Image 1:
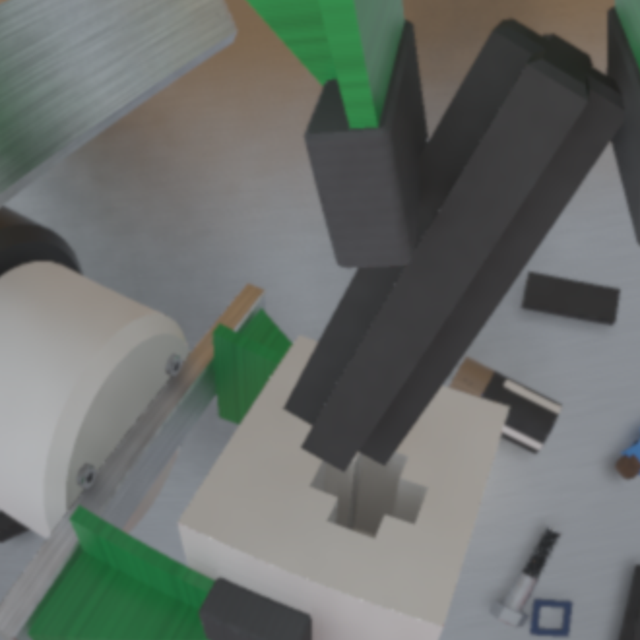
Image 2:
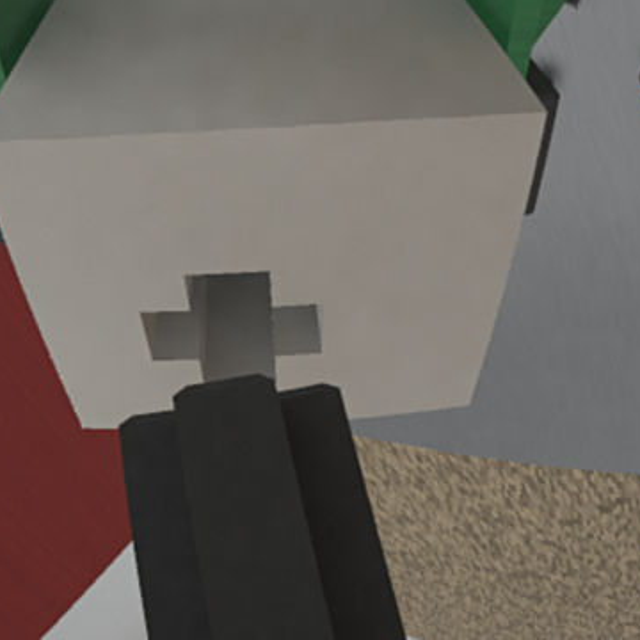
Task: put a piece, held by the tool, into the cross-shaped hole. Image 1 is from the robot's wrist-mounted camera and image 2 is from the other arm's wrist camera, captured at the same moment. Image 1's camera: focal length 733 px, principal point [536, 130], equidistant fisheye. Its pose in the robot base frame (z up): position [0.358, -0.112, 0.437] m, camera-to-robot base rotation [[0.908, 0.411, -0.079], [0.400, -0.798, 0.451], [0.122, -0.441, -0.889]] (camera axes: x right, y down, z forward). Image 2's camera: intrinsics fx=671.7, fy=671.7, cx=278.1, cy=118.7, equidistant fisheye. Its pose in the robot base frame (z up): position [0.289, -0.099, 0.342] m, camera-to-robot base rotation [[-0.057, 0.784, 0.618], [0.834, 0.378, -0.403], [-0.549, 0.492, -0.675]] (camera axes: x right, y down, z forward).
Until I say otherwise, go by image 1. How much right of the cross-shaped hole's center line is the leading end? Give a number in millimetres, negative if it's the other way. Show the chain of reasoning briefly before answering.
Leading end at [338, 427], cross-shaped hole at [369, 487]
Gap along the axis ≈ 13.4 mm
Pushed straight in, it lands at [334, 474]
Its miss has a component of 36.2 px left
Scale that way ≈ 6.0 px/mm
Offset = 36.2 / 6.0 = 6.0 mm
So: -6.0

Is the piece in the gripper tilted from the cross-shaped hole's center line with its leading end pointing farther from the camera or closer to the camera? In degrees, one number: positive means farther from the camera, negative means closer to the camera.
-4

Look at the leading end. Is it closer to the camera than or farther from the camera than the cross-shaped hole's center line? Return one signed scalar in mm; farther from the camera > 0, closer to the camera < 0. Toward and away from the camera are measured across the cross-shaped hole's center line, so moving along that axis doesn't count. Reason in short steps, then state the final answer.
Image 1: leading end at [338, 427], cross-shaped hole at [369, 487]
Image 2: leading end at [230, 410], cross-shaped hole at [234, 334]
Let g be the gap along the axis, d the offset away from image 1's camera, and s the offset to the right in image 1
s ≈ -6.0 mm
In image 1 it looks 8.6 mm out along the axis: 0.55 g + 0.83 d + 0.04 s = 8.6
In image 2 it looks 6.4 mm out along the axis: 0.77 g - 0.2 d + 0.6 s = 6.4
Solving: g = 13.4 mm, d = 1.7 mm
So: 1.7

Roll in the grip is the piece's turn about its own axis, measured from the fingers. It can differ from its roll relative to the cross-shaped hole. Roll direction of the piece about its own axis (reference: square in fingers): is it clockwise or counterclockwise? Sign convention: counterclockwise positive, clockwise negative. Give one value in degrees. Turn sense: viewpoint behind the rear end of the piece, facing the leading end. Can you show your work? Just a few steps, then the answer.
Across its leading end, its midline runs from [295, 402] to [382, 451]
Square in the fingers, that would run from [292, 407] to [384, 445]
So it's rolled about 10° clockwise
So: -10

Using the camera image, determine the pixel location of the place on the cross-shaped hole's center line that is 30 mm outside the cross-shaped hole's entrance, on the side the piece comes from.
[387, 370]

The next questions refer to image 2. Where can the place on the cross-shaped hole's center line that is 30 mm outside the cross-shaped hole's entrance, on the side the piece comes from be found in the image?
[239, 621]

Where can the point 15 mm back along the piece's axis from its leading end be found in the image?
[265, 585]

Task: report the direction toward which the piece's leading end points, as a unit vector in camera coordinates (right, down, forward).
[-0.20, -0.73, 0.66]

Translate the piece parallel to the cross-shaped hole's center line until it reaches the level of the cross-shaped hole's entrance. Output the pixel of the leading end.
[229, 294]
